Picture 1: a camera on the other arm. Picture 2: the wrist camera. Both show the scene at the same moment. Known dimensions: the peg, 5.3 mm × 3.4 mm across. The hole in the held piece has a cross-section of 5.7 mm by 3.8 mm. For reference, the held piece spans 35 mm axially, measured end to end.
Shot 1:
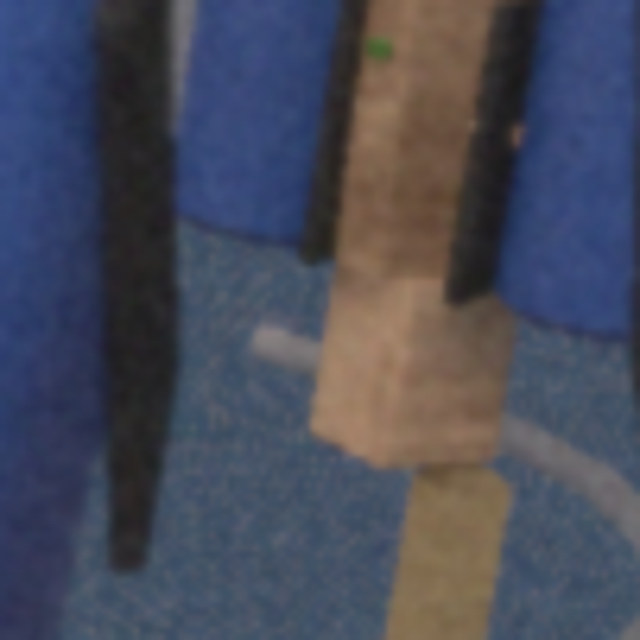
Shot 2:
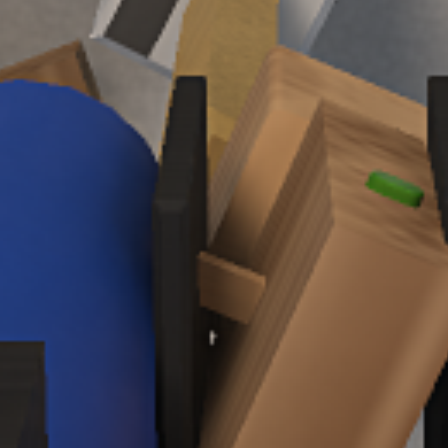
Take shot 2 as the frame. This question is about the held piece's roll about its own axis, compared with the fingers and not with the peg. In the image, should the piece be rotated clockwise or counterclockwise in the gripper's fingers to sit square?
counterclockwise
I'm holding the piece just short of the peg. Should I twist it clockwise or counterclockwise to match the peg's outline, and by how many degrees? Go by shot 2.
Clockwise, 3.9 degrees.
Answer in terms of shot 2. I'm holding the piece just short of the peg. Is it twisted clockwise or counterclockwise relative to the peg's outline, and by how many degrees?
Counterclockwise, 3.9 degrees.
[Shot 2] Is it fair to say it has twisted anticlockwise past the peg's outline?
Yes
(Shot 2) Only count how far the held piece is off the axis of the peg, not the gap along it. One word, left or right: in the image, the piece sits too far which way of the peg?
right
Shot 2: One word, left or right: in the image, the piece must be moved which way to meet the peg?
left
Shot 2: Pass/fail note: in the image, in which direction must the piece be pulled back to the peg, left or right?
Left
